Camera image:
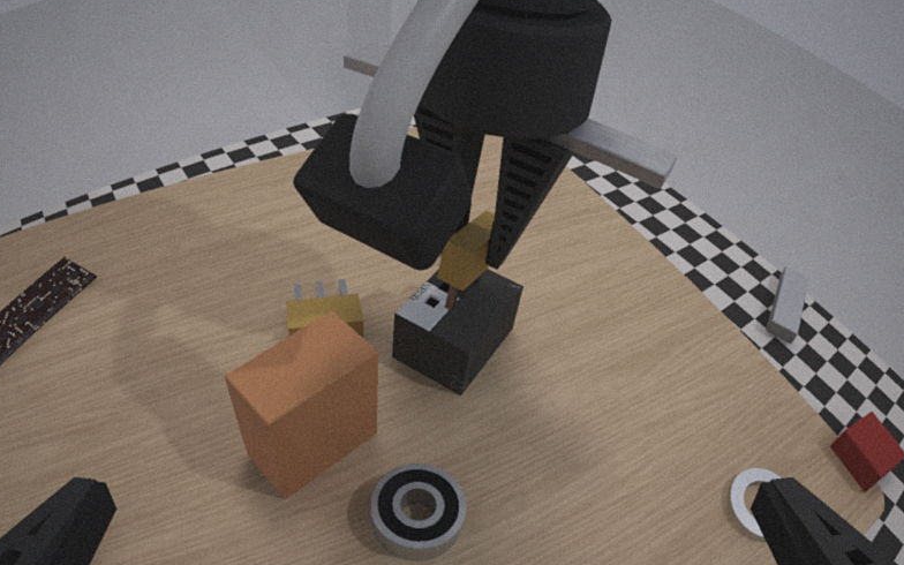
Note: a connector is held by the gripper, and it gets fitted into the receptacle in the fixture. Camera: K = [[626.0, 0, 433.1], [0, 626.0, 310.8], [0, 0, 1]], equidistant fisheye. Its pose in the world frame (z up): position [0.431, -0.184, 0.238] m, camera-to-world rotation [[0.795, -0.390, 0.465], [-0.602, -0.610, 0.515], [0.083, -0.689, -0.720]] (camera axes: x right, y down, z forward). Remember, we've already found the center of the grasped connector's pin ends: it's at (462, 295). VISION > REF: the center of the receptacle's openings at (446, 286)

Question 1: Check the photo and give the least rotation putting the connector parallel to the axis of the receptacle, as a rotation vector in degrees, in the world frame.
[2, -9, 0]

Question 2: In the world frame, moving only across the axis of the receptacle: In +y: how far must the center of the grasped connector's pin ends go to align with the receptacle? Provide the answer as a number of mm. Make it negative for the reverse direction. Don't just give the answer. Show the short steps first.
Move right ≈ -8.3 mm, along [0.71, -0.70, 0.00]
Move away from the camera ≈ 9.2 mm, along [0.70, 0.71, 0.00]
y: -8.3 × -0.7 + 9.2 × 0.71 = 12.3 mm
Answer: 12.3

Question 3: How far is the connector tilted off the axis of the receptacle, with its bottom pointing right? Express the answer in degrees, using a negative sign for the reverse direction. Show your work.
Bottom at (462, 295)
30 mm back along its center line: (477, 241)
If it were straight, that would be at (470, 245)
The difference has a component of 5.6 px right
At about 2.33 px/mm, that's 5.6 / 2.33 = 2.4 mm
Its top leans asin(2.4 / 30) = 5° that way, so its bottom points left
Answer: -5

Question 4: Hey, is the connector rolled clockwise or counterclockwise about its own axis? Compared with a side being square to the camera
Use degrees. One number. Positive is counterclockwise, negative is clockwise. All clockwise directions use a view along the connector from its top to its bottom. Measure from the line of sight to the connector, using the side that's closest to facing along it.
-21

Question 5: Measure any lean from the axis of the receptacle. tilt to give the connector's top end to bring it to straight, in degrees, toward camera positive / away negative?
+8°

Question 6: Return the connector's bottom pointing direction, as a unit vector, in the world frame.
[-0.15, -0.04, -0.99]

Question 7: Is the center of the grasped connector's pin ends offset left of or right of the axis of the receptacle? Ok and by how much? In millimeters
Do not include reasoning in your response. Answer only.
Right, 8.3 mm

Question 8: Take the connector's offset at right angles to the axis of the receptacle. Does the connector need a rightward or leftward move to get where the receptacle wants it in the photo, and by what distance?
Leftward, 8.3 mm

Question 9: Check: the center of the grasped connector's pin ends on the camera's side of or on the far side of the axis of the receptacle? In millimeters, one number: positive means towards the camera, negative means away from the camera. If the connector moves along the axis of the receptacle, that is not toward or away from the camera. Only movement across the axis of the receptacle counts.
9.2

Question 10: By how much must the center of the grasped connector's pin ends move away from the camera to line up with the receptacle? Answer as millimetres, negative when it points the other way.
9.2

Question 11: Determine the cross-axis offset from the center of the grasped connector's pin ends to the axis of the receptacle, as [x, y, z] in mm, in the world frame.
[0.5, 12.4, 0.0]
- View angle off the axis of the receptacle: 46 degrees
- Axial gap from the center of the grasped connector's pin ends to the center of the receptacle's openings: 5.1 mm
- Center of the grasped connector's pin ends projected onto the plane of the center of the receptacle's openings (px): (461, 303)
